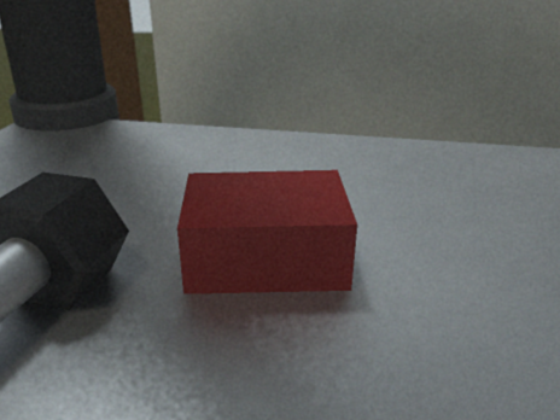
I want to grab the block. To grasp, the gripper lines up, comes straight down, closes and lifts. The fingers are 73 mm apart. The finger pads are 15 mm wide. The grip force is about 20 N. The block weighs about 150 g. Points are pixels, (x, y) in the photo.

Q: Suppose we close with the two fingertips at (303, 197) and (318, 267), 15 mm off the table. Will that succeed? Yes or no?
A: Yes
